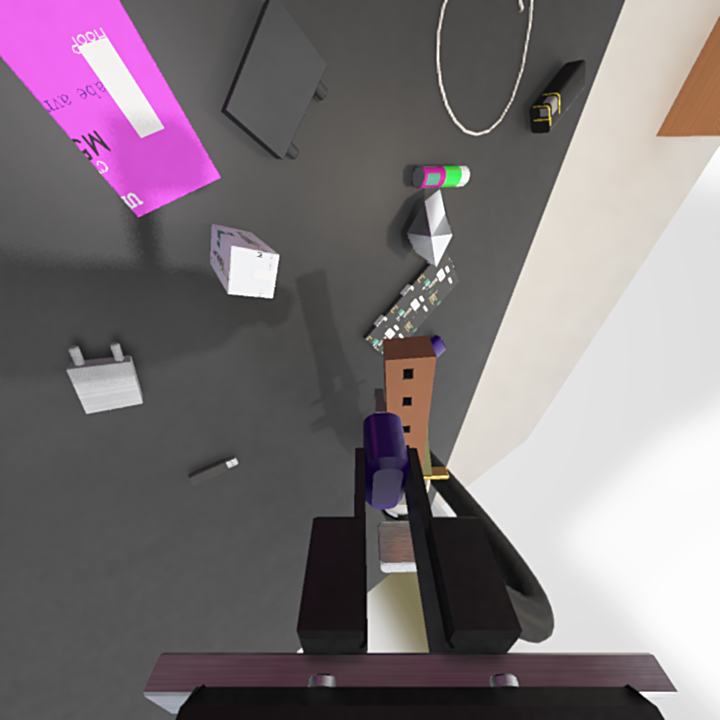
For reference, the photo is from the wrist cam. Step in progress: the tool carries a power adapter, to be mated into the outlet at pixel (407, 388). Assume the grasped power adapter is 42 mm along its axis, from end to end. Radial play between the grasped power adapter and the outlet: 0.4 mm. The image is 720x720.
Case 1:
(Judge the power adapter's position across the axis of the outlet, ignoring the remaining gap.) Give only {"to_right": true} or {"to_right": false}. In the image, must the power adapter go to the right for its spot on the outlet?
{"to_right": true}

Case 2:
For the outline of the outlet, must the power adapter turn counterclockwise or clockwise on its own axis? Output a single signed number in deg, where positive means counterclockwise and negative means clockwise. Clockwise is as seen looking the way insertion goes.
+5

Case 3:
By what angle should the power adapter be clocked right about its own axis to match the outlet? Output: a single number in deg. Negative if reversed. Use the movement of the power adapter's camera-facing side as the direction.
-5

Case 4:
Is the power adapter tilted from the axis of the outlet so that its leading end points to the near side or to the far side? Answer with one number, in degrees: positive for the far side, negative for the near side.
+1

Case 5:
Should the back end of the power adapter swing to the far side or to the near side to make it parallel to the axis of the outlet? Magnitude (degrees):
Far side, 1°

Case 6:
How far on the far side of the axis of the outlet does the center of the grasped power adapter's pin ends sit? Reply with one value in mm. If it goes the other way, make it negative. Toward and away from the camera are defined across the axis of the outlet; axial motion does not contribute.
-5.4

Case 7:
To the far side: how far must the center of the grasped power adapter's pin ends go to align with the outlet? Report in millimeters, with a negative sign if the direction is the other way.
+5.4

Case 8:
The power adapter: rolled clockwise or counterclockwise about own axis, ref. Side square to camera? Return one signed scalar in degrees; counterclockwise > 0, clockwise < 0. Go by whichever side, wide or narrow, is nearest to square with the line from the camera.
-6

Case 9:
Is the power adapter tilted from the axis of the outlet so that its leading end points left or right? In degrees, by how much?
Left, 1°
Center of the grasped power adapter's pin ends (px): (377, 407)
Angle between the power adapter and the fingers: 9°
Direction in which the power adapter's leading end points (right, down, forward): [-0.03, -0.63, 0.78]
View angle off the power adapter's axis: 49°
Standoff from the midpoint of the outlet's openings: 15.5 mm
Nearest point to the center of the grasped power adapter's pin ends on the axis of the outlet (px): (411, 410)
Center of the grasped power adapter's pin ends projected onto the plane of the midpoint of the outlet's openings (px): (375, 385)
